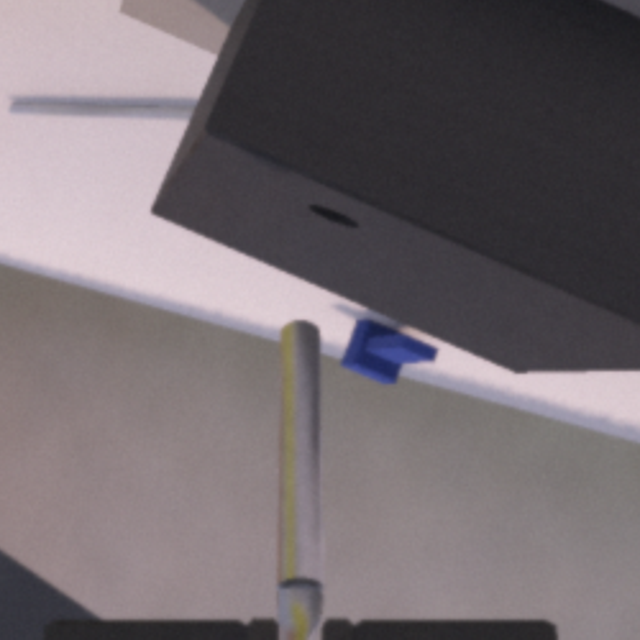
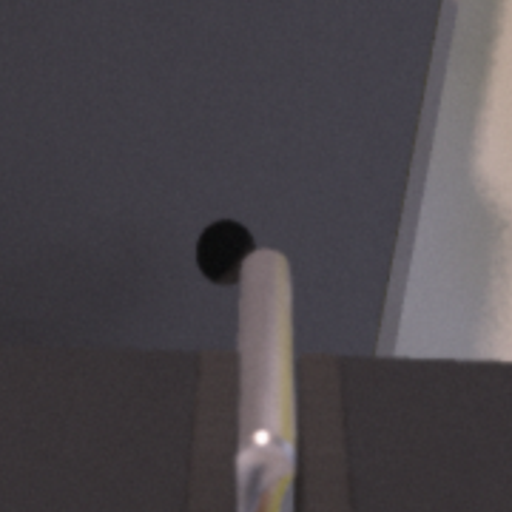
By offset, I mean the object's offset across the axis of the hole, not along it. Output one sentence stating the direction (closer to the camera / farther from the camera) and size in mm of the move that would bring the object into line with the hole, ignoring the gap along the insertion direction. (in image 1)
Move it 1.1 mm farther from the camera.

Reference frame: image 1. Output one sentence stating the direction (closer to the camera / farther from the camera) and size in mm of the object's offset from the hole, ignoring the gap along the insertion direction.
The object is 1.1 mm closer to the camera.

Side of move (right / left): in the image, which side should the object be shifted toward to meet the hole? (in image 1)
Left

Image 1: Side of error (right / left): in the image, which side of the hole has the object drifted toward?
Right

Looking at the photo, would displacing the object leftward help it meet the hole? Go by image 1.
Yes

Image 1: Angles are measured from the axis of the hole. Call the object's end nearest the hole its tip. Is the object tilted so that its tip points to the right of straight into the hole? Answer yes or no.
no

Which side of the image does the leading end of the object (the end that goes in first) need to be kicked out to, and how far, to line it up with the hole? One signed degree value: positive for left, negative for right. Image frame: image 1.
-18°

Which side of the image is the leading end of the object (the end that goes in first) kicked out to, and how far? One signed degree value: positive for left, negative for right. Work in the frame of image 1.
18°

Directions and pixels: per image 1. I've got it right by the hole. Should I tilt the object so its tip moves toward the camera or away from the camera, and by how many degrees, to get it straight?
Tip toward the camera, 29°
